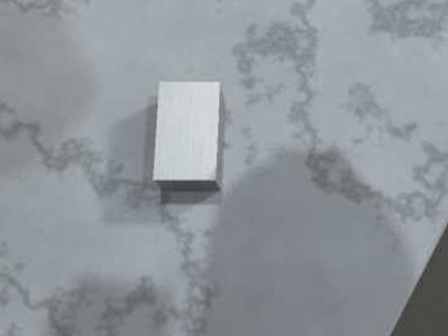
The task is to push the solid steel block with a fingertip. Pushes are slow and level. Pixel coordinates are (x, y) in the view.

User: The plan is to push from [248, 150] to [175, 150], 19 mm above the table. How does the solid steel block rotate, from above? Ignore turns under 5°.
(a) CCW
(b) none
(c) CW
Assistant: c
